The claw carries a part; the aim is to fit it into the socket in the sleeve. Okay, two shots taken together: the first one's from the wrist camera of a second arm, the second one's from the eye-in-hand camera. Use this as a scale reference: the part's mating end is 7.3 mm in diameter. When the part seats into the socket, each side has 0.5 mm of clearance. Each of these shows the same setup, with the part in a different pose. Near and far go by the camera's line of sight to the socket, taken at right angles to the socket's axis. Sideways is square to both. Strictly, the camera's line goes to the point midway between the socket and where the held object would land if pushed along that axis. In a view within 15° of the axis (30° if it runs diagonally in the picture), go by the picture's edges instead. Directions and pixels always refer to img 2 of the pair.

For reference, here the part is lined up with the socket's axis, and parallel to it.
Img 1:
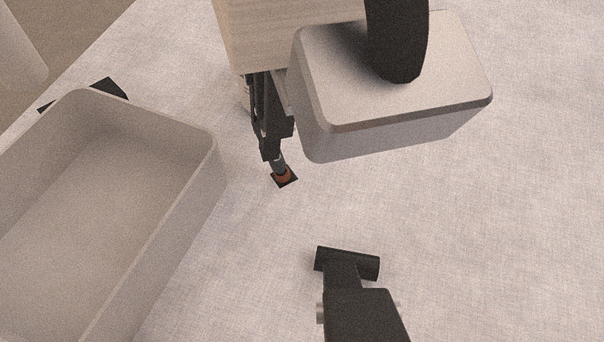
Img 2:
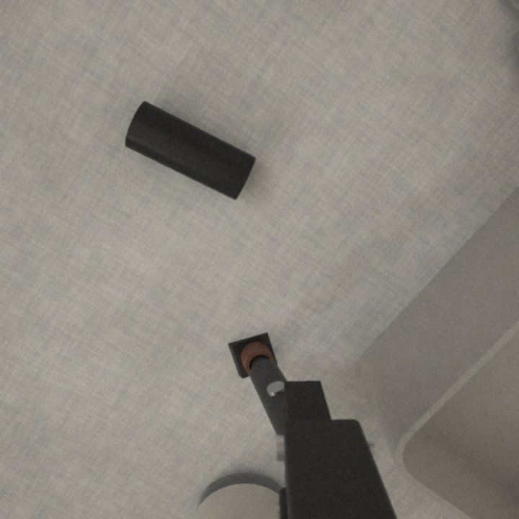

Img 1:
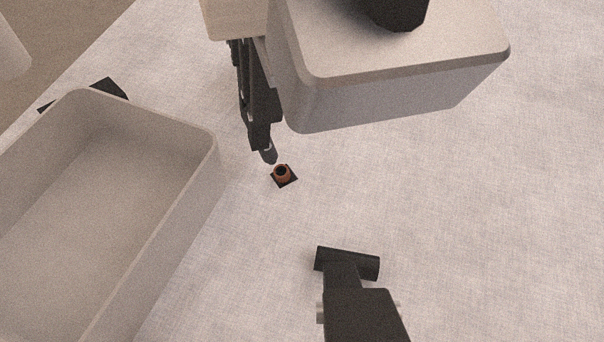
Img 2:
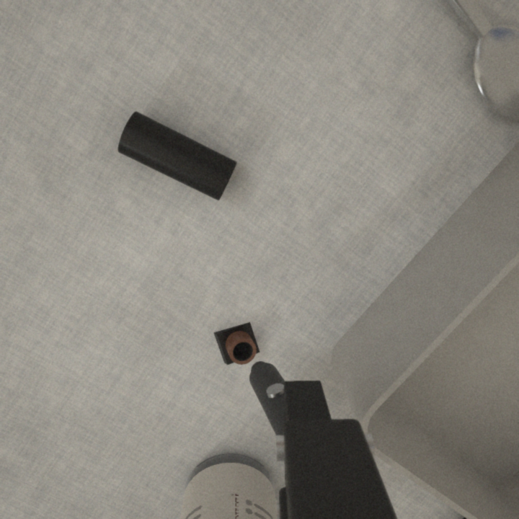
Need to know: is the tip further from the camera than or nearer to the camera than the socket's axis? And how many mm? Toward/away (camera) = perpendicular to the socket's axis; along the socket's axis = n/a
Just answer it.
Further, 1.5 mm
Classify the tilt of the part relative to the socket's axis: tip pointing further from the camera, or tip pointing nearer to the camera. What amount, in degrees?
Further, 2°
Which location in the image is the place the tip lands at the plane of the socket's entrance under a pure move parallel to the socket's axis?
x=249, y=351

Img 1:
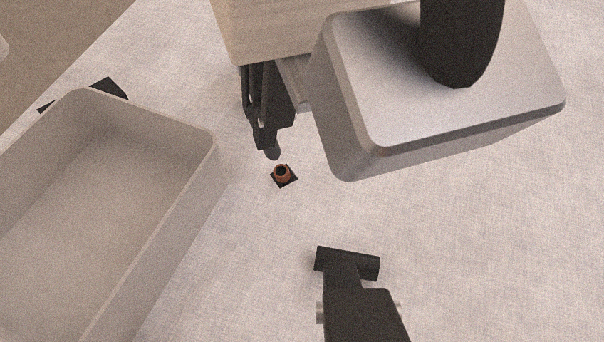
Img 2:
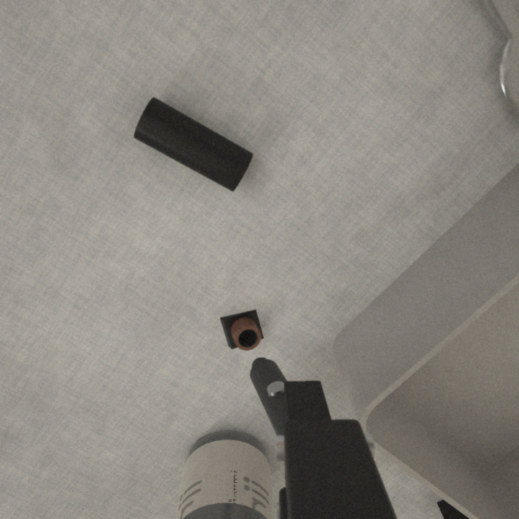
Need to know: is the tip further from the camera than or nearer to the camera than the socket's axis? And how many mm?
0.0 mm
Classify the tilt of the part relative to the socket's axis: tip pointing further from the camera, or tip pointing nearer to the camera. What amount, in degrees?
Further, 5°
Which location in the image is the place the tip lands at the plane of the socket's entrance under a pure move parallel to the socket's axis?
x=247, y=338

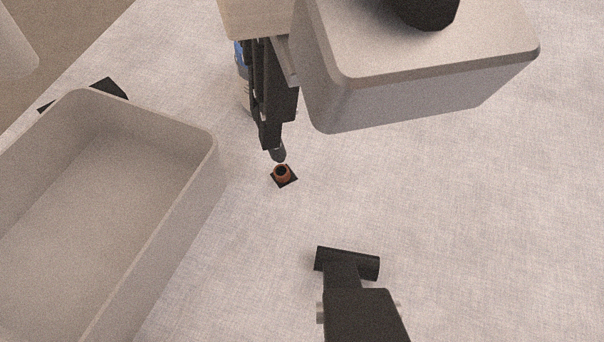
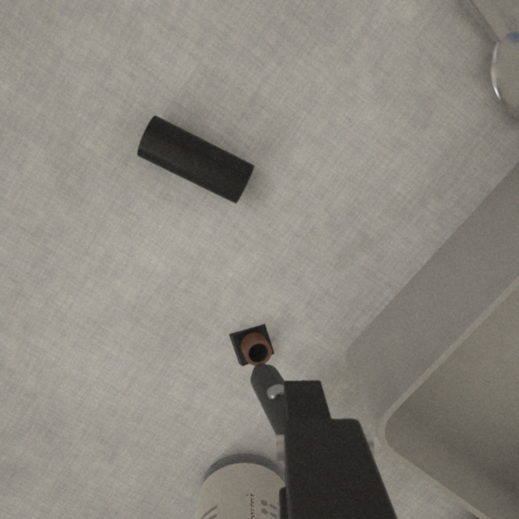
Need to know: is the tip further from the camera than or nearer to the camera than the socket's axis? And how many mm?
Nearer, 1.6 mm
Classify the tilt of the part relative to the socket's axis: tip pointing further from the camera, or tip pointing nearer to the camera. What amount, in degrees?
Further, 3°
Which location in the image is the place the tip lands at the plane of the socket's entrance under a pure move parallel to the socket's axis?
x=251, y=353
